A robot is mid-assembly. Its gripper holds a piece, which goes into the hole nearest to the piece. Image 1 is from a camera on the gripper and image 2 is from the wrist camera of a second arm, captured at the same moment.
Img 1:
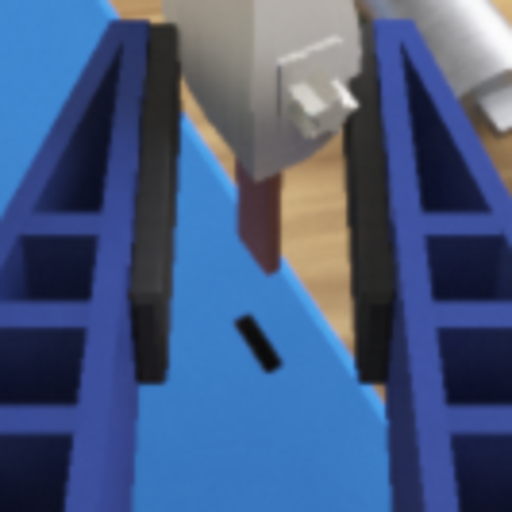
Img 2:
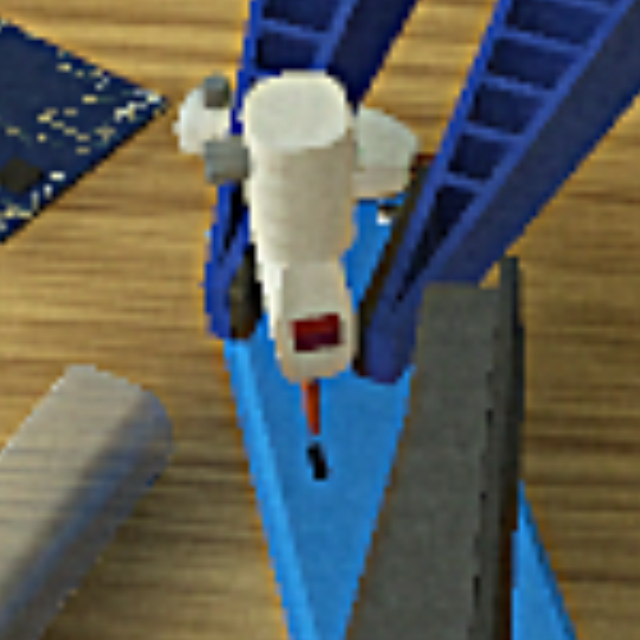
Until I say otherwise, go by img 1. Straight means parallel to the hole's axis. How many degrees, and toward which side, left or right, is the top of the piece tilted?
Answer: 5 degrees, left
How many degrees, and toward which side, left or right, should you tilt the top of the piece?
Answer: 5 degrees, right
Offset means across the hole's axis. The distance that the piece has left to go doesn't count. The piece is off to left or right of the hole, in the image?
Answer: Left
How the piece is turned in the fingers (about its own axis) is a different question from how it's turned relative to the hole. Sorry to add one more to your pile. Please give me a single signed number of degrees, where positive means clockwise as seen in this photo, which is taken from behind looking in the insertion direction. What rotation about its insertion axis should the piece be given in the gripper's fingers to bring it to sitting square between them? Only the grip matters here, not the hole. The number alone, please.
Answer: 31
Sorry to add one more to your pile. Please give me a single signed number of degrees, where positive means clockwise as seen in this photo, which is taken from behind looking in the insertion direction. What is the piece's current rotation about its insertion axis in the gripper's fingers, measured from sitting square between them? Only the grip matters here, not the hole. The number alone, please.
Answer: -31
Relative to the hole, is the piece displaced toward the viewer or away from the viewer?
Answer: Away from the viewer
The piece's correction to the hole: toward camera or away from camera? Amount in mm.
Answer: Toward camera, 2.2 mm.
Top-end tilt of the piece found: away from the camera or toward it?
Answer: The top end is tilted 6° away from the camera.
